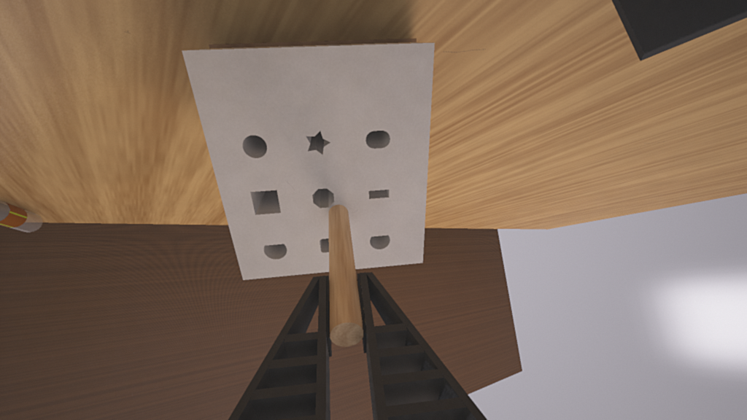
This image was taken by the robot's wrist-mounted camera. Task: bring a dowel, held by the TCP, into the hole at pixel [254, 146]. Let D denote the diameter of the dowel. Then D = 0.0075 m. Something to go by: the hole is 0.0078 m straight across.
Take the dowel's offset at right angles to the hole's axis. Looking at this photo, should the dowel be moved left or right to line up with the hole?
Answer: It should be moved left.
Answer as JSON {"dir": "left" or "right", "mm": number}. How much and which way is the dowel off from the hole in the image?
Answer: {"dir": "right", "mm": 32.6}
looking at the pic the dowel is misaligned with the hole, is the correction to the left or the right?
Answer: to the left
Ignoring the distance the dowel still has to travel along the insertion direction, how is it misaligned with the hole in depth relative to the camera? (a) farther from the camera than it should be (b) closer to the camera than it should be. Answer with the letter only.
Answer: a
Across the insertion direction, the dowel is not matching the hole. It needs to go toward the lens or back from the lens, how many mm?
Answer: Toward the lens, 18.1 mm.
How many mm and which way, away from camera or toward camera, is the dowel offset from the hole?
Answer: 18.1 mm away from the camera.
